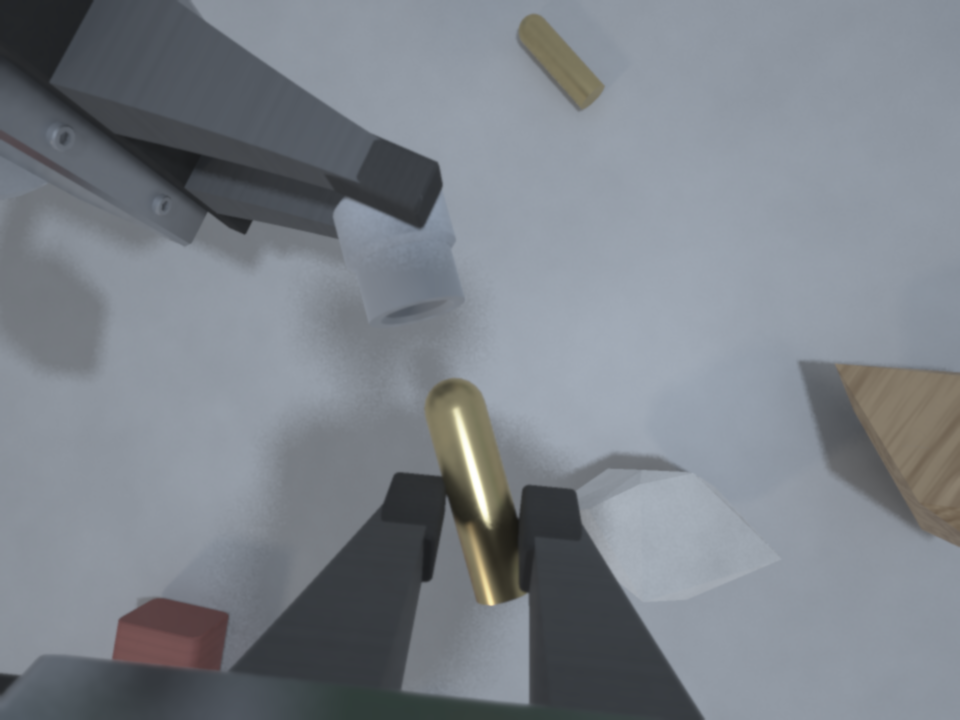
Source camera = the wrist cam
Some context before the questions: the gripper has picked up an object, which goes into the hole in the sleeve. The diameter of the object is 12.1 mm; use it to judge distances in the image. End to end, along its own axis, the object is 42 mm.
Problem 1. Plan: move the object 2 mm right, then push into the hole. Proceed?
No. That move goes the wrong way. Swing the object's back end 4° closer to the camera, pivoting on its leading end. Move the object 2 mm left. Then slide it straight in.
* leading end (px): [446, 379]
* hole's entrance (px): [417, 312]
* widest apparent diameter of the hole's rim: 65 px
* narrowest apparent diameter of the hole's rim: 13 px
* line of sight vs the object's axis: 89°
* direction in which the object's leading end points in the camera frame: [-0.27, -0.96, 0.03]
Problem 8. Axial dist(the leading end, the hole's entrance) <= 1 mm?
no
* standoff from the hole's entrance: 14 mm
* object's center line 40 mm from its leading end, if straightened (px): [502, 582]
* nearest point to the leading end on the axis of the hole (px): [436, 382]
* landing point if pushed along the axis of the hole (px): [427, 309]
